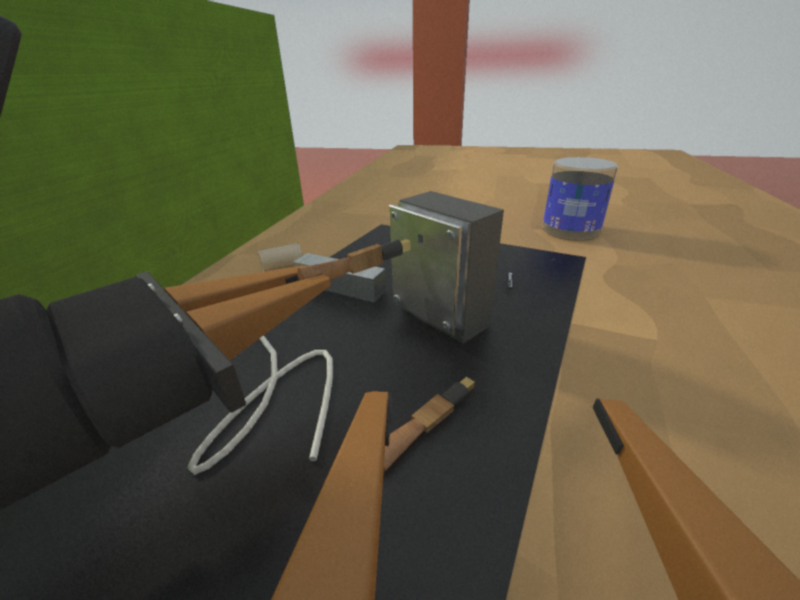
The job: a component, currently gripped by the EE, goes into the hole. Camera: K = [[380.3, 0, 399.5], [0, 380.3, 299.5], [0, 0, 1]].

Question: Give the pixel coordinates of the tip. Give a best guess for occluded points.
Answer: [408, 244]
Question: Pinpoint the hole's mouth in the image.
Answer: [420, 239]
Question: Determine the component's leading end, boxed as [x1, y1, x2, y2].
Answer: [406, 239, 410, 249]
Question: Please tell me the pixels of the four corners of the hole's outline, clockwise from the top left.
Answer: [418, 233], [423, 235], [423, 245], [418, 243]
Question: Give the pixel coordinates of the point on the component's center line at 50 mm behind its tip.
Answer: [337, 268]
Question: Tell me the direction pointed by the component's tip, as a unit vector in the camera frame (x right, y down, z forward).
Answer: [0.77, -0.34, 0.54]
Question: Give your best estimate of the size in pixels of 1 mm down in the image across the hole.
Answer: 1.7
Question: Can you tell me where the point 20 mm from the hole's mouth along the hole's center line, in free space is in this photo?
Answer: [396, 248]
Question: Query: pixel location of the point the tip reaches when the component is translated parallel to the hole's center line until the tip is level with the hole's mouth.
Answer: [416, 241]
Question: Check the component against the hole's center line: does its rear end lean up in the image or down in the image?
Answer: up
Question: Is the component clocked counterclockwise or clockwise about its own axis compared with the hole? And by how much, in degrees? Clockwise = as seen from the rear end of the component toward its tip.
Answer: Hard to tell from this view: somewhere between 25 degrees clockwise and 13 degrees counterclockwise. A closer look or another angle would help.
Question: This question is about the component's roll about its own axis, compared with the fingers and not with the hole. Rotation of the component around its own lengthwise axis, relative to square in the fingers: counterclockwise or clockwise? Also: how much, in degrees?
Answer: Hard to tell from this view: probably between 10 degrees clockwise and 28 degrees counterclockwise. I'd look again from closer, or from another side.
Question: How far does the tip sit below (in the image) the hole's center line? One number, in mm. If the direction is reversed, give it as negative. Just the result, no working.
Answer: +0.2
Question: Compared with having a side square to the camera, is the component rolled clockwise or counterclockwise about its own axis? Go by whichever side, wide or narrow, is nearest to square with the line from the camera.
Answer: clockwise
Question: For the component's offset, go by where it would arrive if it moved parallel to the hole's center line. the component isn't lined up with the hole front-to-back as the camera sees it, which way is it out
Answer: back, away from the camera
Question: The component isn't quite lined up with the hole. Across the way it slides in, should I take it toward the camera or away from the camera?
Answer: toward
